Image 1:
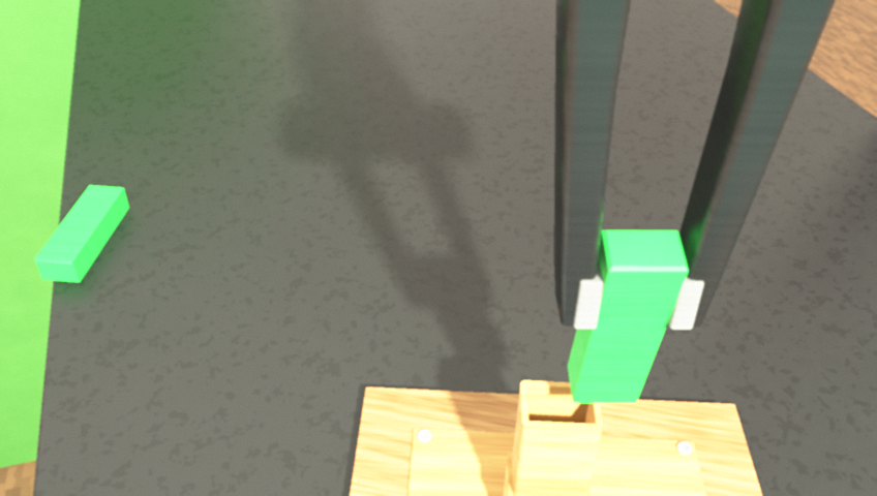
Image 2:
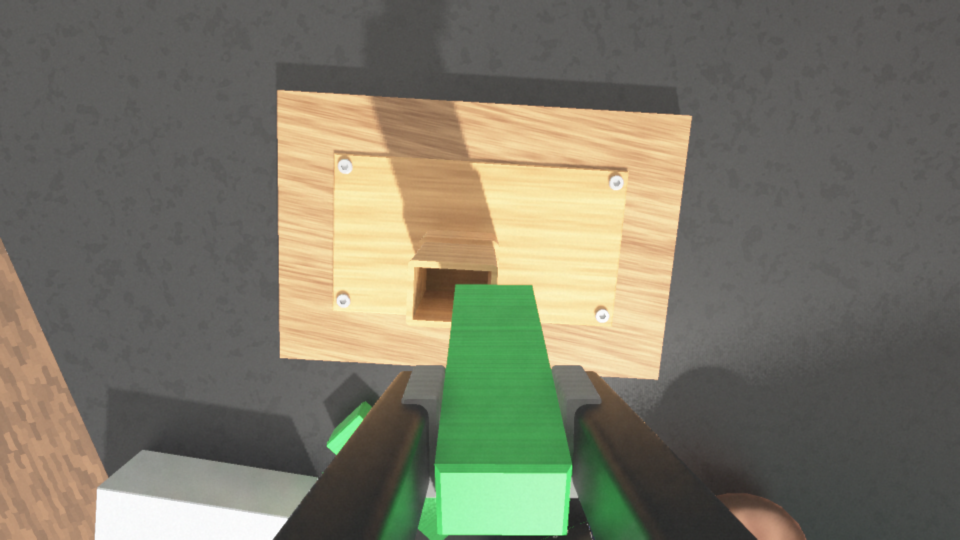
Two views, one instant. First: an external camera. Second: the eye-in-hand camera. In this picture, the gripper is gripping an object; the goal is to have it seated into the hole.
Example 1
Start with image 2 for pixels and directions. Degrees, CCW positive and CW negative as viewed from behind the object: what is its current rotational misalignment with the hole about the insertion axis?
3°
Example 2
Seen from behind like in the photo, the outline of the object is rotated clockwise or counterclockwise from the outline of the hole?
counterclockwise
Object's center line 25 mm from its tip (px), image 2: (495, 348)
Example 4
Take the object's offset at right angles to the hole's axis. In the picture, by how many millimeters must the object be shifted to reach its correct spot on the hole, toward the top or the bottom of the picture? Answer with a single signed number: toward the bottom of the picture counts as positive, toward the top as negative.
-0.7 mm
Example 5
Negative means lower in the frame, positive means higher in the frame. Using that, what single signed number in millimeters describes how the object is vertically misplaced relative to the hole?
-0.7 mm
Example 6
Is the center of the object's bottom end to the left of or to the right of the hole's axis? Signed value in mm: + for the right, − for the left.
+13.5
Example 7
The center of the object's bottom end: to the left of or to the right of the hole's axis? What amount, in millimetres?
13.5 mm right
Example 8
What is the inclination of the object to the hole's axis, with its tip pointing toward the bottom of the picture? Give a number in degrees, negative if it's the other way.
-11
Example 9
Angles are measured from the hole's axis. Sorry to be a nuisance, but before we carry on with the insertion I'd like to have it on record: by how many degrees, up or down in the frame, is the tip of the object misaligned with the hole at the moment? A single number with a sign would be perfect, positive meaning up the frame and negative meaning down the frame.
+11°
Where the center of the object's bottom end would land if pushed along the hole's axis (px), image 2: (492, 298)
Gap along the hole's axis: 11.3 mm
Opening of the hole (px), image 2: (451, 295)
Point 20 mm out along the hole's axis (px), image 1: (566, 367)
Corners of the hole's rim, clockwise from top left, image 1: (526, 384), (591, 387), (596, 424), (528, 421)
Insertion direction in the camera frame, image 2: [0.00, -0.19, 0.98]
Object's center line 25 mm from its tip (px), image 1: (613, 347)
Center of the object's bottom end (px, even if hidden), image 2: (493, 306)
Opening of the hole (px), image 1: (560, 404)
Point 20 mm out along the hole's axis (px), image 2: (447, 311)
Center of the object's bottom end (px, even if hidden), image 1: (600, 385)
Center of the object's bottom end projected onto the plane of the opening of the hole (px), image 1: (596, 405)
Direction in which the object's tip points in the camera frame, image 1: [-0.02, 0.65, 0.76]
